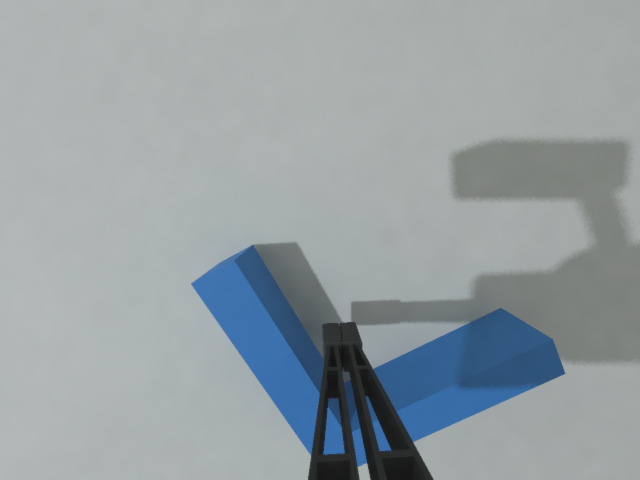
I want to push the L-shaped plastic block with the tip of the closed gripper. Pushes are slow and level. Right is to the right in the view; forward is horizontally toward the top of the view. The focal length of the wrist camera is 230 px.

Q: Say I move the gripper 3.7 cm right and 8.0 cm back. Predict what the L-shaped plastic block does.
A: It slides along with almost no turn.

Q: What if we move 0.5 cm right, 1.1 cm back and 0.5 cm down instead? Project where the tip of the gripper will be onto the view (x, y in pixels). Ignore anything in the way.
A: (348, 347)
